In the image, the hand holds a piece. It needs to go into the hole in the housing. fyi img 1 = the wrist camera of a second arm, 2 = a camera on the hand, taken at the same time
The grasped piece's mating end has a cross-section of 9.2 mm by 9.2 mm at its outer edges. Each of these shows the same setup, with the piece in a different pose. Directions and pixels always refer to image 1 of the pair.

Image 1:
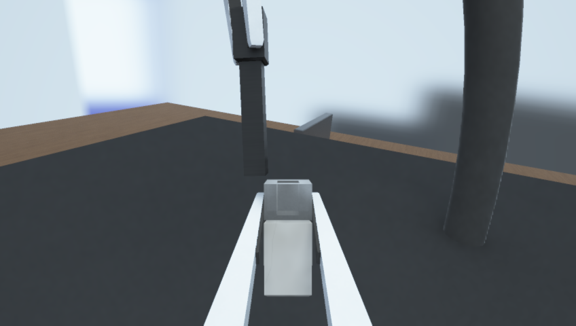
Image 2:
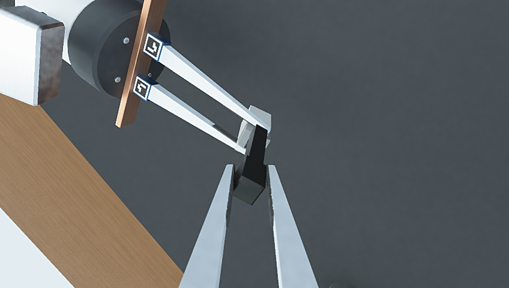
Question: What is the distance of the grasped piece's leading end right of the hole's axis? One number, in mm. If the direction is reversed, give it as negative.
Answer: -14.0
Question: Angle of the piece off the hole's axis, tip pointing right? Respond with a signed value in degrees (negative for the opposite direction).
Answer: +2
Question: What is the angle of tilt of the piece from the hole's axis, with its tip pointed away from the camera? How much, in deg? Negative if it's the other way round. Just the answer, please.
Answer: +3
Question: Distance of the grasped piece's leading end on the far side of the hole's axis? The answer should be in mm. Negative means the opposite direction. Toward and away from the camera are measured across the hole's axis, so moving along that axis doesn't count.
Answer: -0.6
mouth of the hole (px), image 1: (287, 181)
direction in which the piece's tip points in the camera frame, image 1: [0.03, 1.00, 0.09]

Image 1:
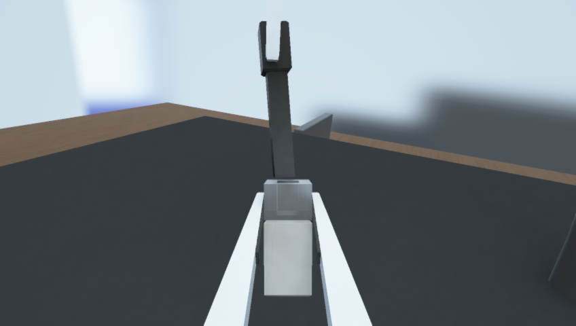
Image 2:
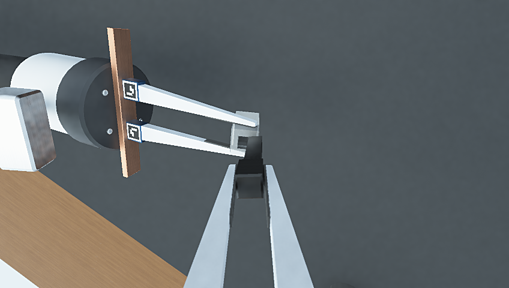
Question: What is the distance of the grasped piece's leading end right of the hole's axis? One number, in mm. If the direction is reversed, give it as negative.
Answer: -1.9
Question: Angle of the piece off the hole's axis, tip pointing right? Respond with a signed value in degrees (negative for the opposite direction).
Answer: +4
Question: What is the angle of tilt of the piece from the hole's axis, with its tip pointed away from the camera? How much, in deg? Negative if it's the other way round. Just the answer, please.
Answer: +3
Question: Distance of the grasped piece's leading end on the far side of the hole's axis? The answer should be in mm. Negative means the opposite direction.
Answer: +8.2
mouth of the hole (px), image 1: (287, 181)
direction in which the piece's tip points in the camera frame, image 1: [0.07, 0.99, 0.08]

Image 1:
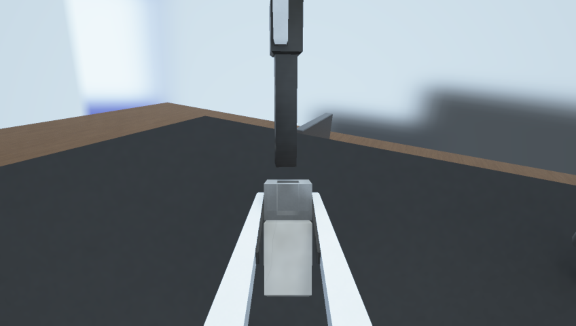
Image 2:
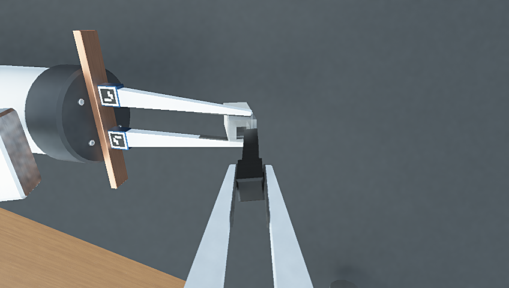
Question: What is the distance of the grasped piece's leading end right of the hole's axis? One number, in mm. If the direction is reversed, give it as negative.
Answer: -1.2
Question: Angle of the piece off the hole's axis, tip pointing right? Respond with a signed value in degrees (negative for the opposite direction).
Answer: 0
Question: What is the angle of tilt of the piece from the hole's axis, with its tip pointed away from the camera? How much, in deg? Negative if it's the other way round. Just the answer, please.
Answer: +11
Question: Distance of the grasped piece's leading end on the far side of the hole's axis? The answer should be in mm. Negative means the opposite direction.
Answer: +4.9
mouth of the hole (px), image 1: (287, 181)
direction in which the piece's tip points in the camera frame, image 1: [0.00, 0.98, 0.22]

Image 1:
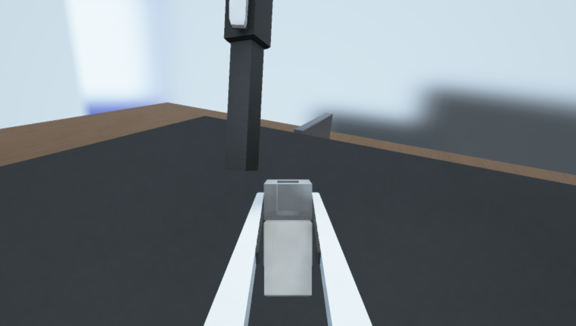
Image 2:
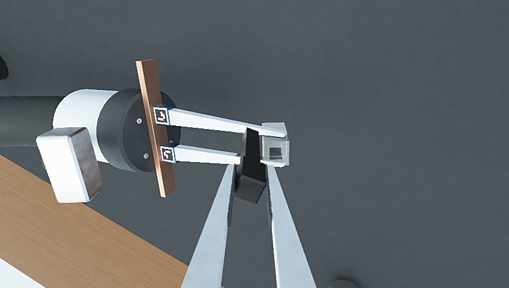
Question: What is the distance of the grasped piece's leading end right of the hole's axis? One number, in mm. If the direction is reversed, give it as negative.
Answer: -19.1
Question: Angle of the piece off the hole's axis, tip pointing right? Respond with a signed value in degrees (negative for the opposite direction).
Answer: -3
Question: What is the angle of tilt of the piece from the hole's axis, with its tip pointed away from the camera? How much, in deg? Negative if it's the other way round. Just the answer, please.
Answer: -1
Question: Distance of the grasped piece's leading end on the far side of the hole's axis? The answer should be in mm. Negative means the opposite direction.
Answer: -17.2
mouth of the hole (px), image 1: (287, 181)
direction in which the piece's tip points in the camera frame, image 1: [-0.05, 1.00, 0.01]
